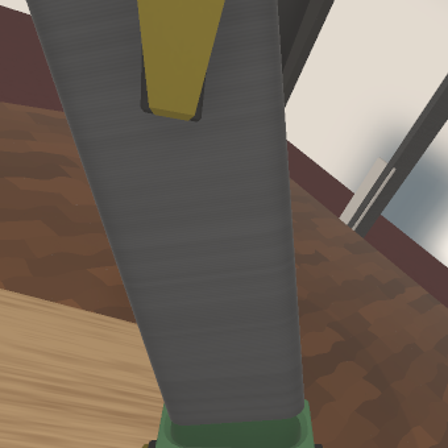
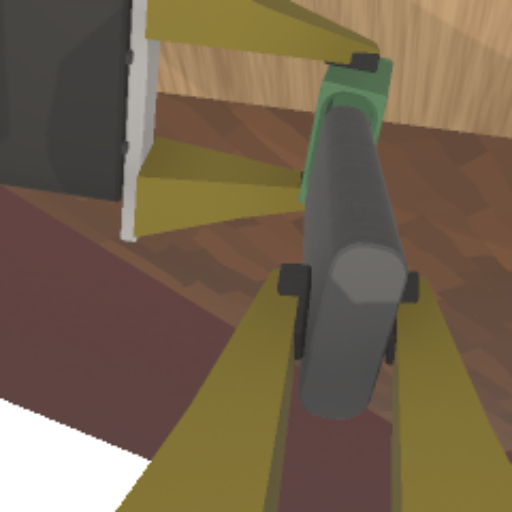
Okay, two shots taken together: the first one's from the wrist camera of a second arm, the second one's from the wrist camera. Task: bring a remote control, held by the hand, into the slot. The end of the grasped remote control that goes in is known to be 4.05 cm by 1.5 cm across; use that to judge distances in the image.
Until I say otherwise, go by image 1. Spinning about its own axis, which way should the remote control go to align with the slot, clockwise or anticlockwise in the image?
It should go anticlockwise.
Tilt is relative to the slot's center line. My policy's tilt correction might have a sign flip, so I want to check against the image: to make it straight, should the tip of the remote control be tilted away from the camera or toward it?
The tip should be tilted away from the camera.
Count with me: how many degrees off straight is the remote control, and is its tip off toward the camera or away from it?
7.6 degrees, toward the camera.
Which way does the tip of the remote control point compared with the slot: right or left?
Right
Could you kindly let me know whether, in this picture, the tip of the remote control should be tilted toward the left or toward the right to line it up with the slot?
The tip should be tilted toward the left.
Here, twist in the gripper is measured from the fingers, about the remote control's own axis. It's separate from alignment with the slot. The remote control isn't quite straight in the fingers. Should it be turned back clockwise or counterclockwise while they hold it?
It should be turned back counterclockwise, 10.8 degrees.
